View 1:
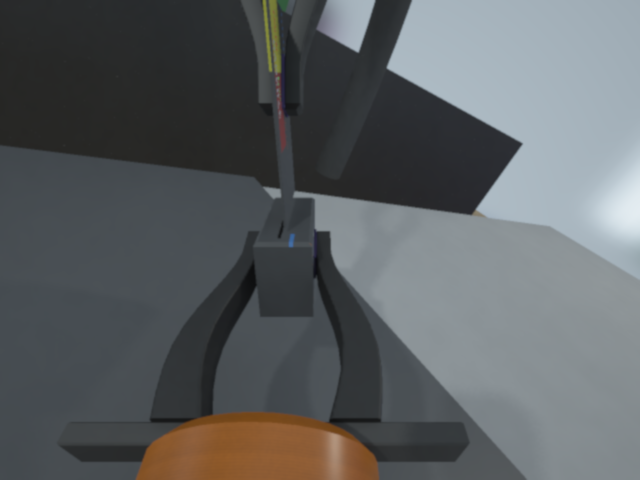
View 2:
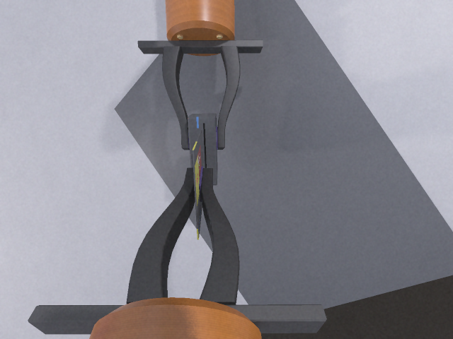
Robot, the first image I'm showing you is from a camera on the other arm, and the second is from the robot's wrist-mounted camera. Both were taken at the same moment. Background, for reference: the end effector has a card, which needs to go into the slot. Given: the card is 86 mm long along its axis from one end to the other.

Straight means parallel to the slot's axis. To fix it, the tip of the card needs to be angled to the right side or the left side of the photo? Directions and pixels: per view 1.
It needs to be angled to the left side.

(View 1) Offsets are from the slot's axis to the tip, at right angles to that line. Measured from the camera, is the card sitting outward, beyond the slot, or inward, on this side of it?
Outward

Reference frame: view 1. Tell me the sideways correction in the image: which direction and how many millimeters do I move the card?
Left, 2.7 mm

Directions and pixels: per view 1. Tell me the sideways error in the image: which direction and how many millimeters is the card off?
Right, 2.7 mm
